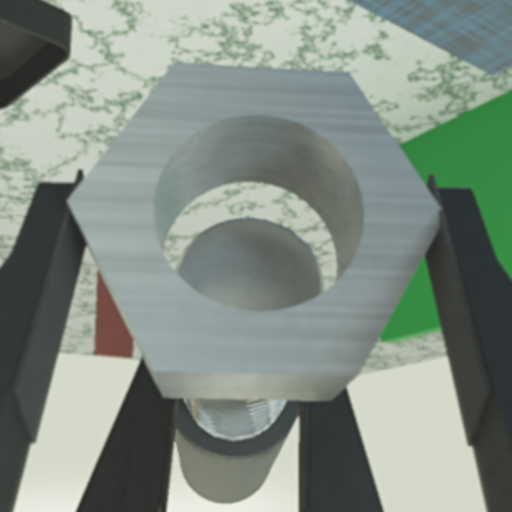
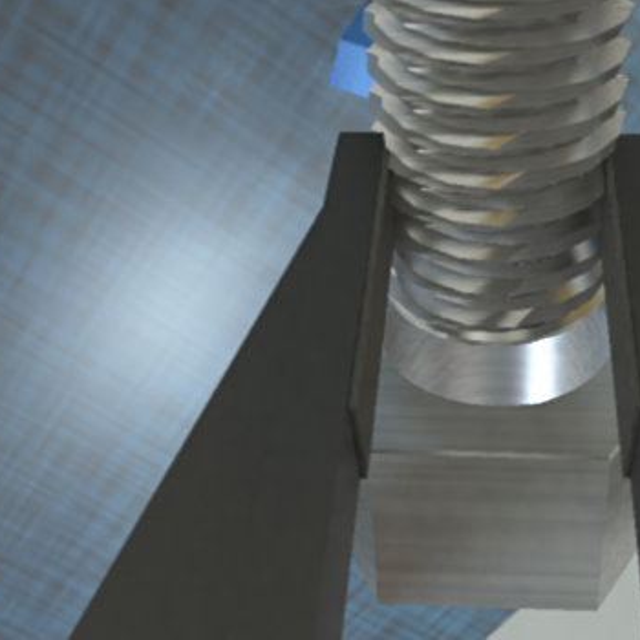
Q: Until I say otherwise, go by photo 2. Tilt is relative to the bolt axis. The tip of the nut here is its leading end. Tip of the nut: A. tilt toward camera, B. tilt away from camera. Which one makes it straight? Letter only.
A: A

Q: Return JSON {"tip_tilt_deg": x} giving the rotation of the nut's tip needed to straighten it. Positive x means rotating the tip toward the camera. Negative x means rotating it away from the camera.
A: {"tip_tilt_deg": 5}
